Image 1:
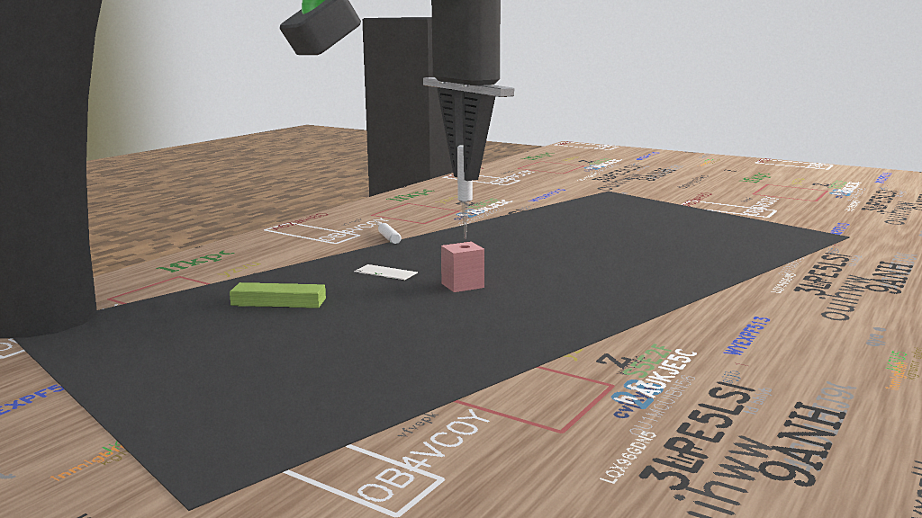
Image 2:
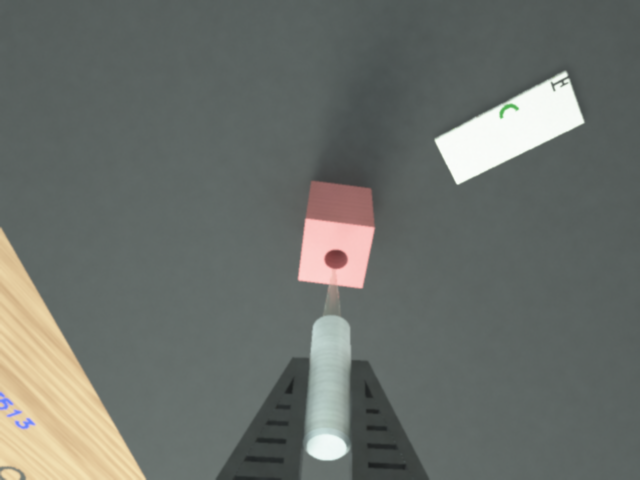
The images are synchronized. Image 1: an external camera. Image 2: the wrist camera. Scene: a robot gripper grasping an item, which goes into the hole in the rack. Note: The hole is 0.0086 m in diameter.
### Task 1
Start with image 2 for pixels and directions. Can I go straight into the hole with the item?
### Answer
Yes. It's lined up and straight, so guide it straight in.
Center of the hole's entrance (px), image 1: (464, 246)
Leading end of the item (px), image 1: (465, 238)
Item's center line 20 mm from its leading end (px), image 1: (465, 213)
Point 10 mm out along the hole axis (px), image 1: (464, 234)
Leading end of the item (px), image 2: (334, 270)
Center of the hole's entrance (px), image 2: (336, 259)
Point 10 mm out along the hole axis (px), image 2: (335, 275)
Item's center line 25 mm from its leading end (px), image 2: (332, 315)
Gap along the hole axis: 7 mm
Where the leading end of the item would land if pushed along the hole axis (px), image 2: (334, 260)
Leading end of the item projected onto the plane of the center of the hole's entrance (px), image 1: (465, 246)
